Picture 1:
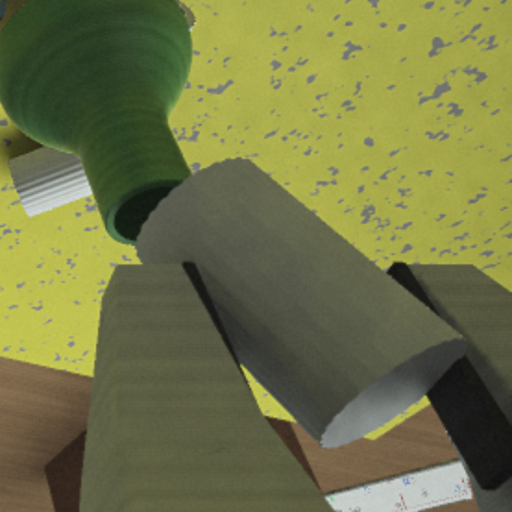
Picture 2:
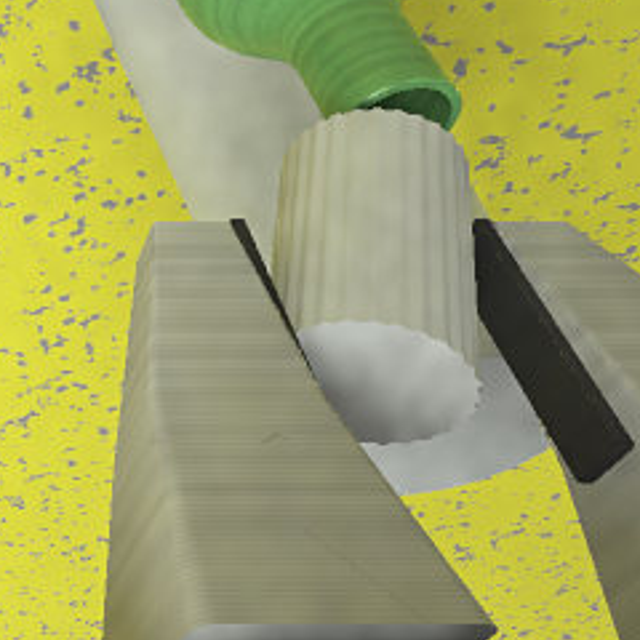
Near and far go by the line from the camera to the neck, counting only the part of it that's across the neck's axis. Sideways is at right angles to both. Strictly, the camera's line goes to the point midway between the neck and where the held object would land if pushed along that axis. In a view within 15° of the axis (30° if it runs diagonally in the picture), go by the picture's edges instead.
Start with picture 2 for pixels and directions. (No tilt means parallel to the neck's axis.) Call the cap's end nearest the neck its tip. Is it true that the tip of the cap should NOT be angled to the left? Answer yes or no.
no
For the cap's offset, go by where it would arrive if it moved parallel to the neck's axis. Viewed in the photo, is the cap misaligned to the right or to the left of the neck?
Left
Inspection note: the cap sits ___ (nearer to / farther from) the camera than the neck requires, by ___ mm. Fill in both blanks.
Farther from, 0.9 mm
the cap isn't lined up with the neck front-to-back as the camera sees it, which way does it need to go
forward, toward the camera
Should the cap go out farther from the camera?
No
